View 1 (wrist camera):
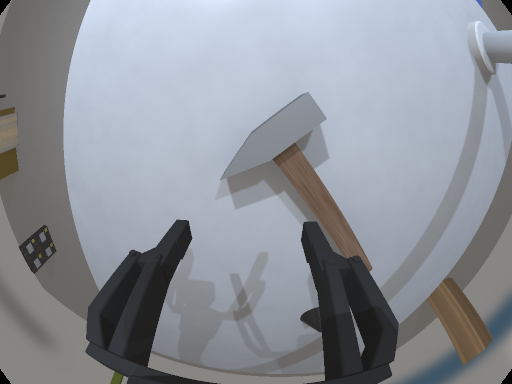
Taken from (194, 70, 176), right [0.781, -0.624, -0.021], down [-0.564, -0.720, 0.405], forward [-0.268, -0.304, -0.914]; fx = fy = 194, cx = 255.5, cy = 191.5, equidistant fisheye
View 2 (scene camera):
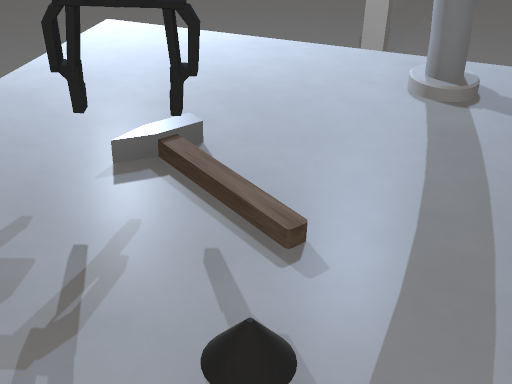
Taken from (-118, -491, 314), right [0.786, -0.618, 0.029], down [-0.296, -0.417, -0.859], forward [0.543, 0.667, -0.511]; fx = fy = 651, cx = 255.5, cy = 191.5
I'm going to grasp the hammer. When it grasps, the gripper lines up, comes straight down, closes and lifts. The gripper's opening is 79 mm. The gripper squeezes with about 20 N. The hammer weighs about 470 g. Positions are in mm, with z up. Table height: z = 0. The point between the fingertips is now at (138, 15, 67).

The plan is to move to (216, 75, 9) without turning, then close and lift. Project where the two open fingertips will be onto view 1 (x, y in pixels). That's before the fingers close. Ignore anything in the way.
(228, 91) and (321, 93)

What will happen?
A finger catches its edge, and pushes it aside.
